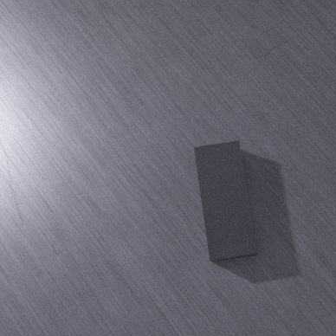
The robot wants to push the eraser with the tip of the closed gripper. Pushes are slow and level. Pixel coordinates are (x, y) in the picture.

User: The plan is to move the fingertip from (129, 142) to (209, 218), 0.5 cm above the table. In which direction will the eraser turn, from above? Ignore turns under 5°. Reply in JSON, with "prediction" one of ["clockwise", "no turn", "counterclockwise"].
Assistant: {"prediction": "counterclockwise"}
